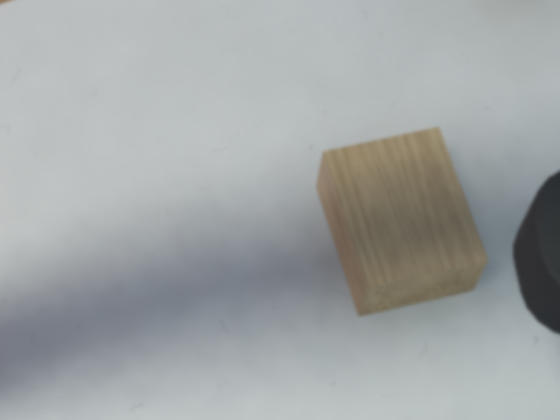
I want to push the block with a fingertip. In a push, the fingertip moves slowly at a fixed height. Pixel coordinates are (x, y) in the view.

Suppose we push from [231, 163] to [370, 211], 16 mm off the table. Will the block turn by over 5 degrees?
Yes
